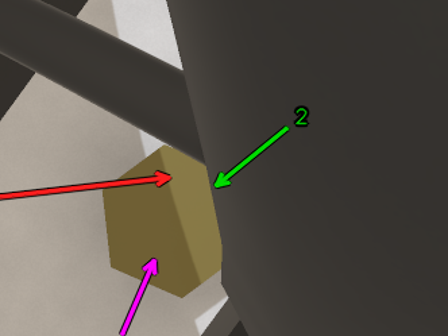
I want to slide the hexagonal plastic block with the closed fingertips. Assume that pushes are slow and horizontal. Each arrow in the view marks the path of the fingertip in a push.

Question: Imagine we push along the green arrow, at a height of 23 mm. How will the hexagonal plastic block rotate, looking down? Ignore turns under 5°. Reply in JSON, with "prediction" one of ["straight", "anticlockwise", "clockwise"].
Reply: {"prediction": "straight"}
